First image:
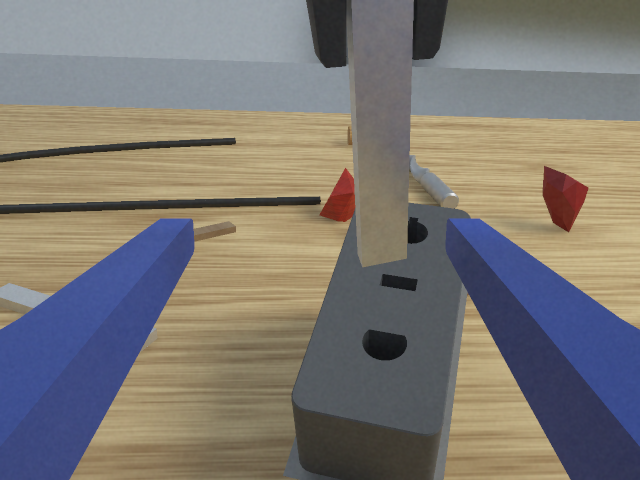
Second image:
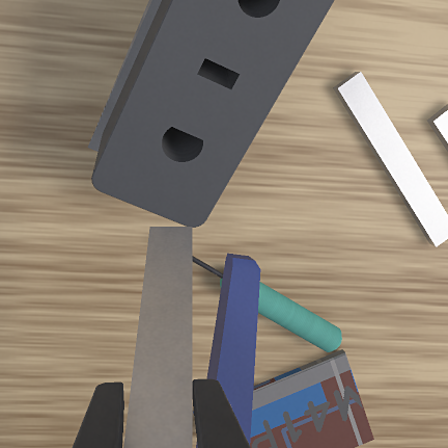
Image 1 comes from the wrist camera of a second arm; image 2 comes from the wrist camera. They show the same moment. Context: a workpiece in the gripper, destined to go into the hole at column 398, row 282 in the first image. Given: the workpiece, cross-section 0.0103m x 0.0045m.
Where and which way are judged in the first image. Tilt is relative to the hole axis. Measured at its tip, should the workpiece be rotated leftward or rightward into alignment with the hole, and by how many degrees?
Leftward, 2°
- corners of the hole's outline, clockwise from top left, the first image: (382, 273), (417, 279), (415, 291), (379, 285)
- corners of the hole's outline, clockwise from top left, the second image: (205, 58), (239, 74), (231, 89), (197, 74)
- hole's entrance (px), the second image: (218, 74)
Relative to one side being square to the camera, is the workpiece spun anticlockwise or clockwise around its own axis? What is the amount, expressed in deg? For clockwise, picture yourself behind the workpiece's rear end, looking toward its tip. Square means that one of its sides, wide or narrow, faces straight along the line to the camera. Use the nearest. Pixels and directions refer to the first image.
15° anticlockwise
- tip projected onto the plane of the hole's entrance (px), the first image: (378, 362)
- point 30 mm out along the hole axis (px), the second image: (227, 113)
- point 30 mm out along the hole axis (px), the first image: (403, 206)
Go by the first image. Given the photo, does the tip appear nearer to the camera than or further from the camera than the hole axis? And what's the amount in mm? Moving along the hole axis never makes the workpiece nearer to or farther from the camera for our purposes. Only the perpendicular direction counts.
30.1 mm nearer
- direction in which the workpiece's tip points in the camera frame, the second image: [0.06, -0.47, 0.88]
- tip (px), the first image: (382, 256)
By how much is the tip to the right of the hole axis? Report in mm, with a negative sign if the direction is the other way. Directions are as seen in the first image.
-4.7
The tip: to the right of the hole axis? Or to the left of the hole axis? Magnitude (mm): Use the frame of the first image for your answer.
4.7 mm left
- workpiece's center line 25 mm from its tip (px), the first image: (381, 167)
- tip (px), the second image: (171, 234)
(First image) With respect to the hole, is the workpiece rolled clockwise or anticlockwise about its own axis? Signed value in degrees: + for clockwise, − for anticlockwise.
-26
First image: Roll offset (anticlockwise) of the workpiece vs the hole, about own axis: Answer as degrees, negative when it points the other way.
26
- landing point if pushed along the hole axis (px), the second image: (170, 162)
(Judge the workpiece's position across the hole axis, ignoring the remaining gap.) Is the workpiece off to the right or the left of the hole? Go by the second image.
It's off to the left.
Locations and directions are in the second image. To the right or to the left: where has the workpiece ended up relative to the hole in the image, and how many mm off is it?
To the left, 16.3 mm
